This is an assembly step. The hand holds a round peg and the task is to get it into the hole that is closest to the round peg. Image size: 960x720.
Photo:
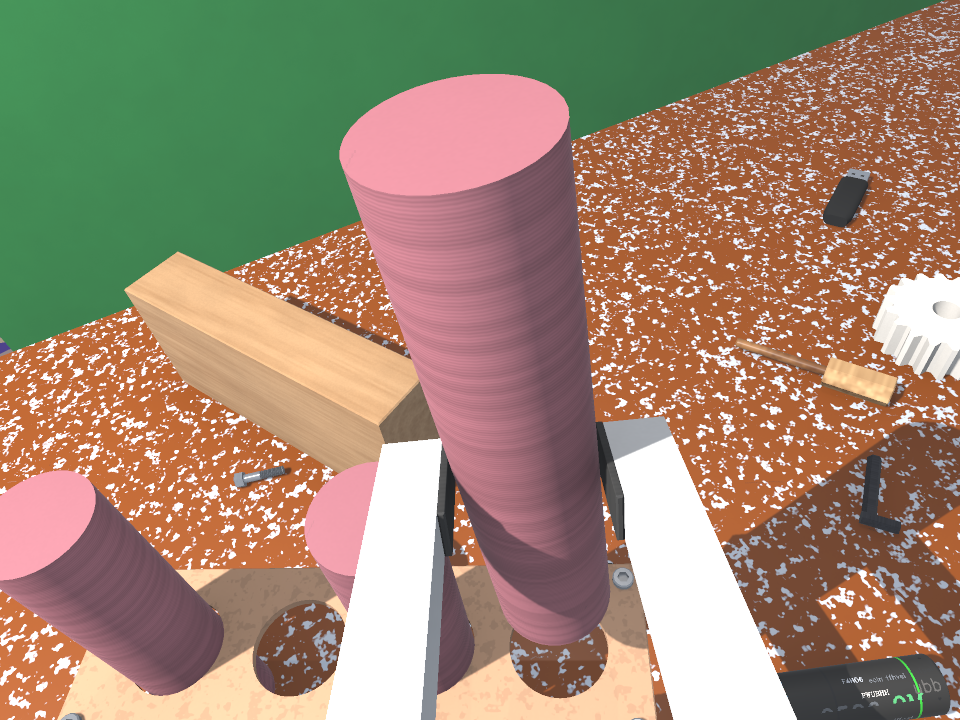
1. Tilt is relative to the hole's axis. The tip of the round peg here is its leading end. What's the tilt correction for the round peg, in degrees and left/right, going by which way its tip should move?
4° left
